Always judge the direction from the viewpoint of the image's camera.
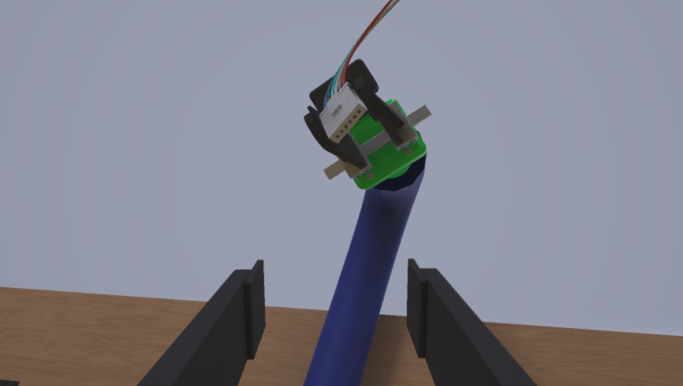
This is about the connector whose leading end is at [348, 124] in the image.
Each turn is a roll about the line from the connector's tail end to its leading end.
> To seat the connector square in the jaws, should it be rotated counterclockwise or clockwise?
Clockwise
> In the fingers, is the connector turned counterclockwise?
Yes
